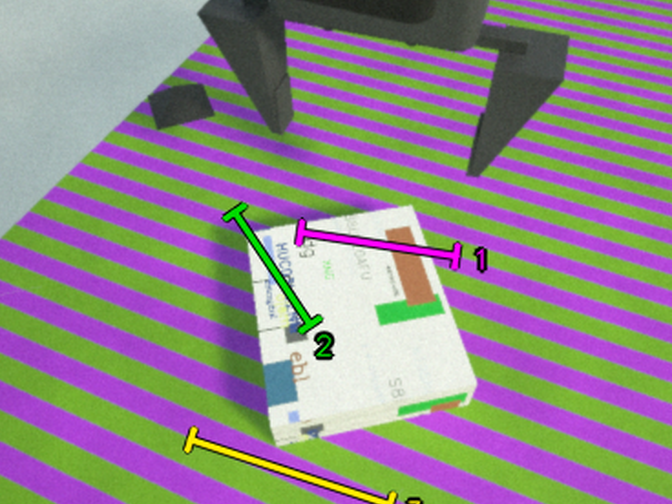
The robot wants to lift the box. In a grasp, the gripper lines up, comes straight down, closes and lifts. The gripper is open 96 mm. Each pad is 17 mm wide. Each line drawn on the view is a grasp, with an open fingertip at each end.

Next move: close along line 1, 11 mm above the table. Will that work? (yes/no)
no
